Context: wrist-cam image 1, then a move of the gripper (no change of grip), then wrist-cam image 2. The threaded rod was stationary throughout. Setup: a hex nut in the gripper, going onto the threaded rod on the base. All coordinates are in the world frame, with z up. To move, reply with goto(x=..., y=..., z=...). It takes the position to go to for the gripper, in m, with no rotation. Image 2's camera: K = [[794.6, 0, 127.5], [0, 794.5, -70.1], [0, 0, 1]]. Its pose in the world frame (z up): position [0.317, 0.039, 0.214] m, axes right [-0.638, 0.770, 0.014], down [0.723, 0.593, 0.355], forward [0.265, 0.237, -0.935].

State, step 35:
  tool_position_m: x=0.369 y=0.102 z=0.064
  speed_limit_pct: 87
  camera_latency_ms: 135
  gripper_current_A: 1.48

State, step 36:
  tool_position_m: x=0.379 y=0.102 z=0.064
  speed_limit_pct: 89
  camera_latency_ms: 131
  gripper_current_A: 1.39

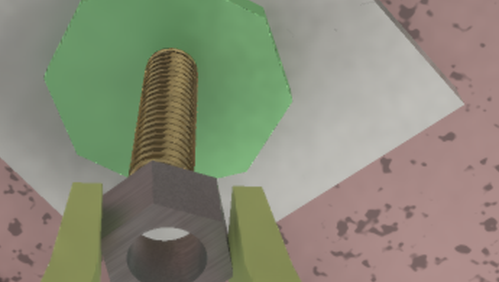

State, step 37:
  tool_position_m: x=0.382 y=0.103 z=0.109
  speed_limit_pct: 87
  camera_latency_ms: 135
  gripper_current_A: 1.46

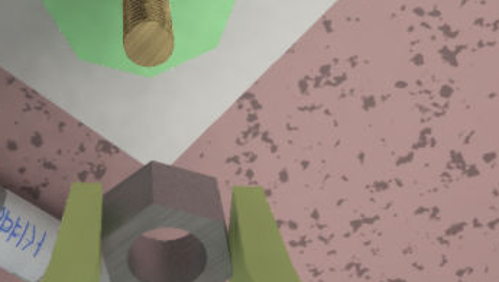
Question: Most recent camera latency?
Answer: 135 ms

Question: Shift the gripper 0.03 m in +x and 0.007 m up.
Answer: goto(x=0.412, y=0.103, z=0.116)
